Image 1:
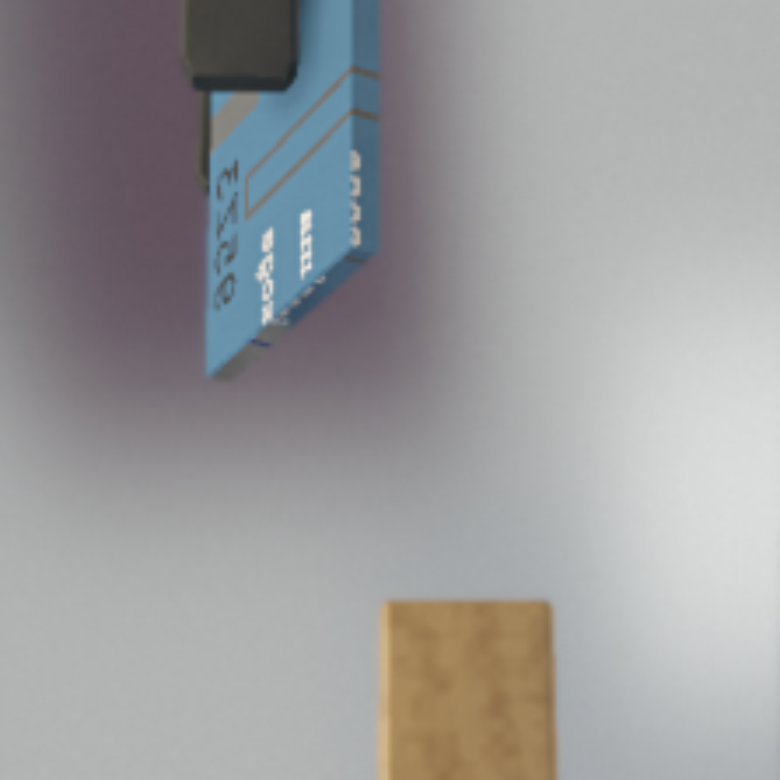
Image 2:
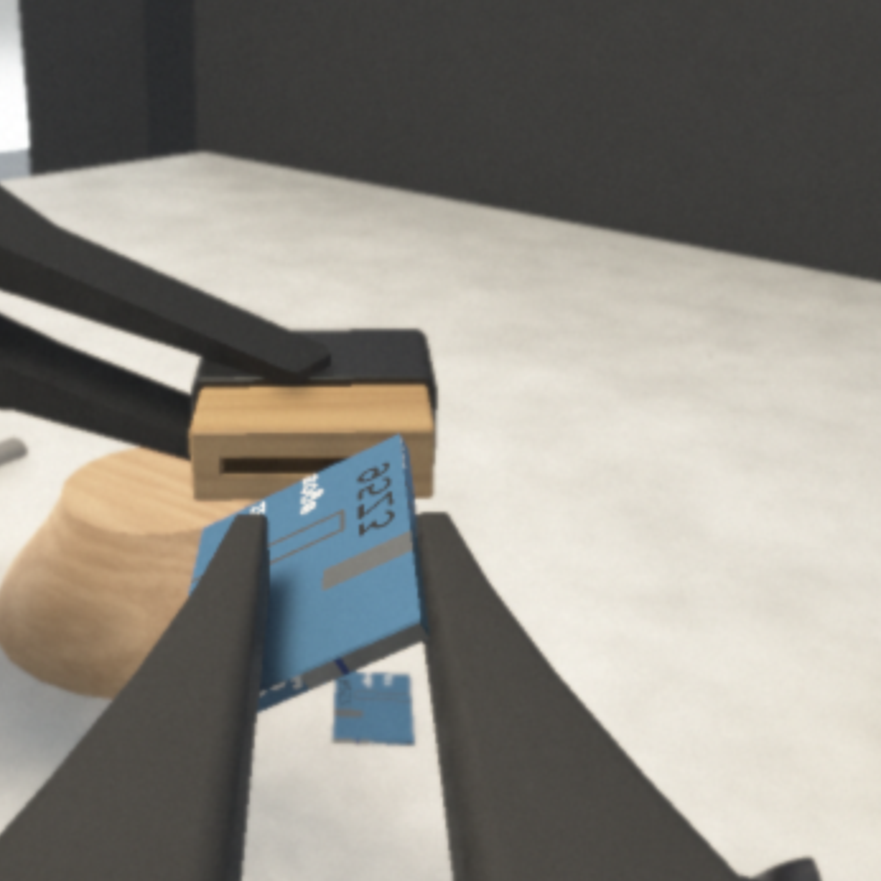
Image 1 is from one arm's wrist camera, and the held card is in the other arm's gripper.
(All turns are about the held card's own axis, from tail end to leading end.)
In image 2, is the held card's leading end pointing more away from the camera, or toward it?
Away

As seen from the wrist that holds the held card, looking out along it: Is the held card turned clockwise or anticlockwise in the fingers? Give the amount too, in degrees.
28° anticlockwise

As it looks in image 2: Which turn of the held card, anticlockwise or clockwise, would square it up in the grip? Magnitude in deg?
28° clockwise

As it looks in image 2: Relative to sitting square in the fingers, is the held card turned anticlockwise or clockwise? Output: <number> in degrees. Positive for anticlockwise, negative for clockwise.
28

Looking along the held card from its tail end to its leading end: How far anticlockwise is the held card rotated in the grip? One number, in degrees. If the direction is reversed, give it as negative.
28
